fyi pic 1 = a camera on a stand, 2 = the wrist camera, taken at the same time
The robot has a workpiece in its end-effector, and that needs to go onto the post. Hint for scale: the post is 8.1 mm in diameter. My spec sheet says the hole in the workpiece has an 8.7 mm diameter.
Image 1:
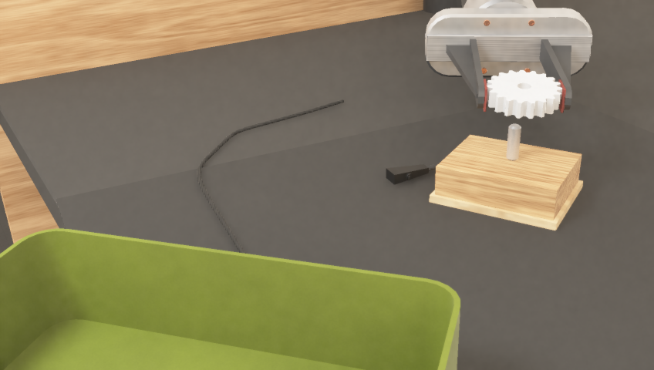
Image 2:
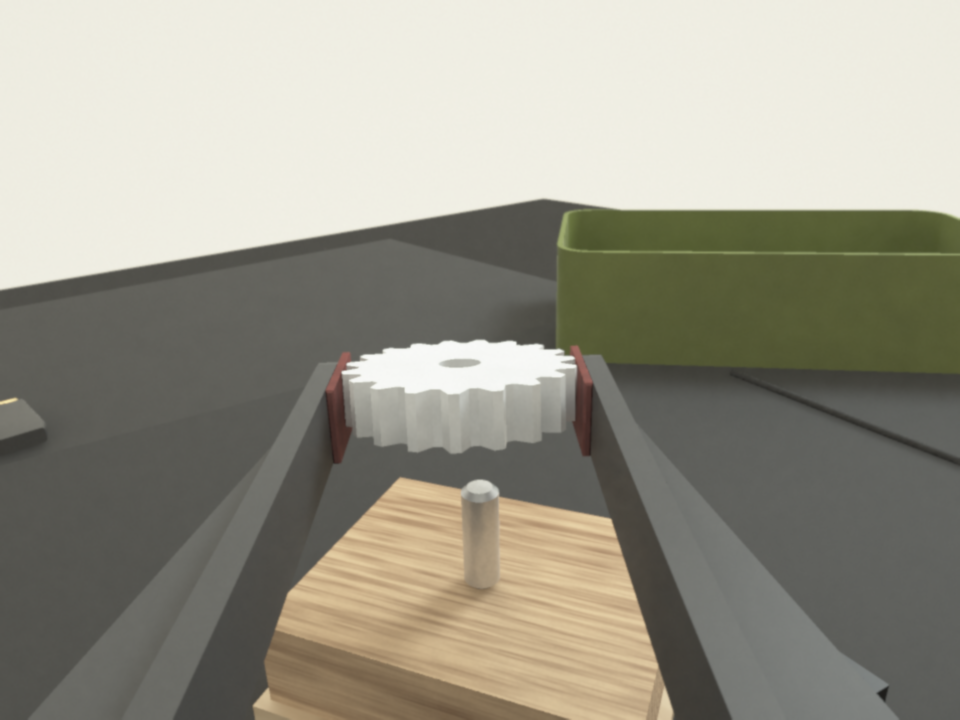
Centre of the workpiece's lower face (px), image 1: [522, 100]
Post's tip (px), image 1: [515, 125]
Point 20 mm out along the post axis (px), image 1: [517, 96]
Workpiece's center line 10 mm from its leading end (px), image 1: [524, 87]
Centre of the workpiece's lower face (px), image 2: [461, 413]
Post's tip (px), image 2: [479, 486]
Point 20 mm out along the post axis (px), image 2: [477, 400]
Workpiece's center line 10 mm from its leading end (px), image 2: [459, 366]
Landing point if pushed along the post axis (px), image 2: [464, 486]
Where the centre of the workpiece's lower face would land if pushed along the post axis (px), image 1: [520, 125]
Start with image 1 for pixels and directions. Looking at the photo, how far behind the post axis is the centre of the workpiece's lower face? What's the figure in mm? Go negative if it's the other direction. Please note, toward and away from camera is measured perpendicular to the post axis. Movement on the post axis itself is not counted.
0
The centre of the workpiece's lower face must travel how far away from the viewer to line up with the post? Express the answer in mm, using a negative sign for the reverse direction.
0
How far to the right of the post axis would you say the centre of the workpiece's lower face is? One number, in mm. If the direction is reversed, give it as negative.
3
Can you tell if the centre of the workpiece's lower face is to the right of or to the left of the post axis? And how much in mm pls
3 mm right
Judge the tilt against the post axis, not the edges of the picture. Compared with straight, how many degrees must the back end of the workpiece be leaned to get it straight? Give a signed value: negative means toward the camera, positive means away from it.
+9°
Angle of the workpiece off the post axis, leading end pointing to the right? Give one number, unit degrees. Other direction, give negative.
-1
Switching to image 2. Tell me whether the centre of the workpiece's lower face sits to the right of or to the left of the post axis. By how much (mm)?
3 mm left
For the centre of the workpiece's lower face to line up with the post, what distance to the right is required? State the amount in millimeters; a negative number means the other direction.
3
